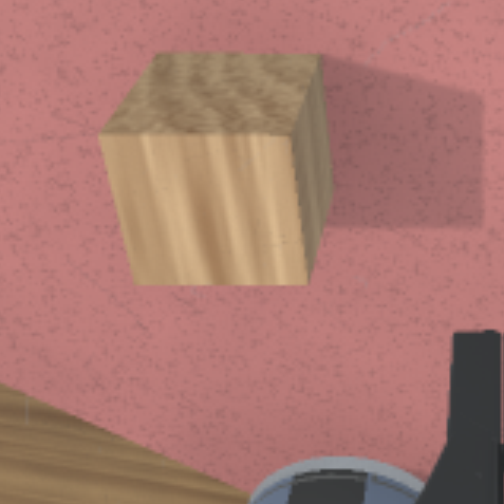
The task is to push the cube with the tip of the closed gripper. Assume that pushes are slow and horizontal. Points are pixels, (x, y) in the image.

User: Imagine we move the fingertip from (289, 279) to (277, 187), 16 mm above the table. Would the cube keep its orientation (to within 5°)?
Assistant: No
